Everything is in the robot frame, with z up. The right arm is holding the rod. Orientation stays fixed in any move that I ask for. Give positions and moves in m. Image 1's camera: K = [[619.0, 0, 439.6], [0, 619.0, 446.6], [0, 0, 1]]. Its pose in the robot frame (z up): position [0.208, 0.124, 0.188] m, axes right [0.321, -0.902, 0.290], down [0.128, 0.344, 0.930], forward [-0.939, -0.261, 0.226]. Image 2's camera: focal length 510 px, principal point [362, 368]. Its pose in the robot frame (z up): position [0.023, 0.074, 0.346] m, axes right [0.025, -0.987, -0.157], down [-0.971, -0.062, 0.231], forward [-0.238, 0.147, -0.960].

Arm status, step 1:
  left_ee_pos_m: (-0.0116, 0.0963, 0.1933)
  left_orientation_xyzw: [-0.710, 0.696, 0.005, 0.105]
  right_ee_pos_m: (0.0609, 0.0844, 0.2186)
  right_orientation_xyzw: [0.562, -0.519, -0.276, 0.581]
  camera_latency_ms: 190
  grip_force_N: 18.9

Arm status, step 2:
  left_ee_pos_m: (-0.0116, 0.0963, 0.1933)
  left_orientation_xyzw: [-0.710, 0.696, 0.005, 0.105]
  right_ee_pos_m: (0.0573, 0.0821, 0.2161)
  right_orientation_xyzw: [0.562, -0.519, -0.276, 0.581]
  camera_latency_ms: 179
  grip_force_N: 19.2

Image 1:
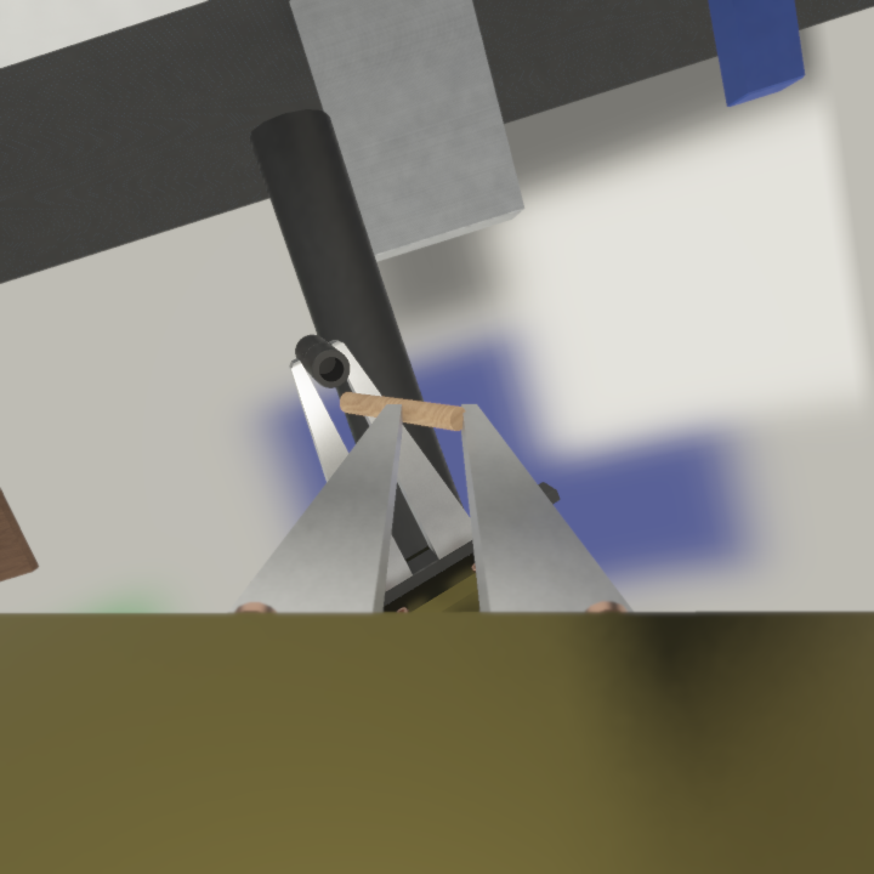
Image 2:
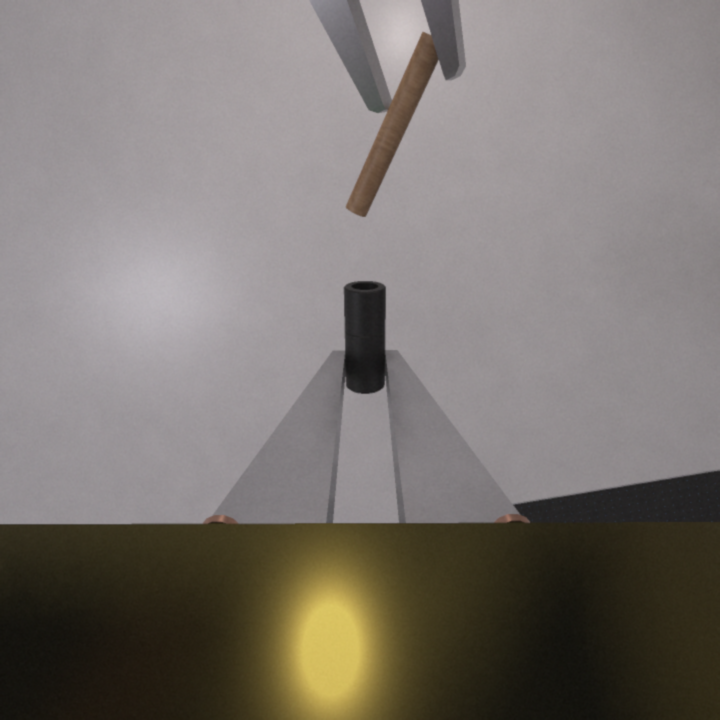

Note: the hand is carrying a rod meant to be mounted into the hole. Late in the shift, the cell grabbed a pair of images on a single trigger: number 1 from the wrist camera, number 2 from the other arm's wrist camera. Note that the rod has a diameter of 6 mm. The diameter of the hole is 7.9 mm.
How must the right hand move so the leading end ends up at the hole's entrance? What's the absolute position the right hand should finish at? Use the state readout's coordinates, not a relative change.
(0.0373, 0.0806, 0.2070)
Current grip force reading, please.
19.2 N
